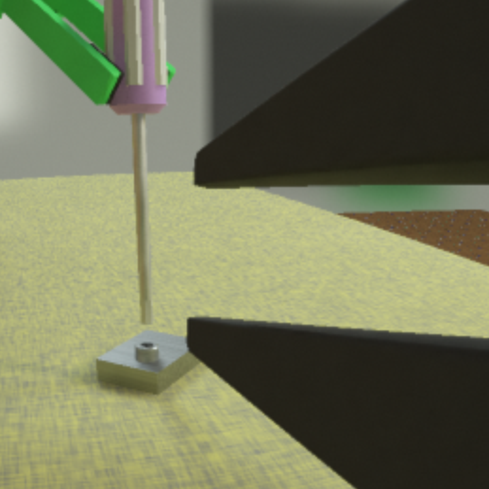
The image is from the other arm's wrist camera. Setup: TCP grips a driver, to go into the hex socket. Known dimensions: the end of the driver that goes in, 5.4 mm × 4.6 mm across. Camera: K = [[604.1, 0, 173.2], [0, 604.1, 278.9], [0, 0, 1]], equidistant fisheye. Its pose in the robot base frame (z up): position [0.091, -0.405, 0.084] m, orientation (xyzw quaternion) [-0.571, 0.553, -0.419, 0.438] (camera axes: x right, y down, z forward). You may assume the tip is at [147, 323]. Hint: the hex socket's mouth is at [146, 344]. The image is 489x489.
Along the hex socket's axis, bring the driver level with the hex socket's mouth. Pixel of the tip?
[147, 341]
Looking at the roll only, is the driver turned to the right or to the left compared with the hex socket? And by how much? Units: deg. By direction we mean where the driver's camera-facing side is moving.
Unclear from this view: somewhere between 53 deg left and 12 deg right. A closer look or another angle would help.
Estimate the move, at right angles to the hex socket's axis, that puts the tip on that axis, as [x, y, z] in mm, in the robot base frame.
[-3.8, 0.1, 0.0]
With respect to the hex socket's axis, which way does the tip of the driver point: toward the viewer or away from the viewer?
Toward
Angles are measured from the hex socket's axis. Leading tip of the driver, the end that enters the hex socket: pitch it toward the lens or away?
Away
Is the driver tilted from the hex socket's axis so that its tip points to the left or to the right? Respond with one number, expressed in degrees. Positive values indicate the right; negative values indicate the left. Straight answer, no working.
+2
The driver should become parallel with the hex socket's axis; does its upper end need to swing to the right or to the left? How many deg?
2 deg right
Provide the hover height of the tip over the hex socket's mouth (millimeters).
7.7
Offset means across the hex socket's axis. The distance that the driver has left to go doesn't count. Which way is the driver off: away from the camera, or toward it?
away
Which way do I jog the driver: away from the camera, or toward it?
toward
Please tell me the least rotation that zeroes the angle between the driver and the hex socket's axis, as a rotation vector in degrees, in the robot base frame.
[2, -3, 0]
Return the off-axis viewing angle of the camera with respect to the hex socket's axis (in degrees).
68
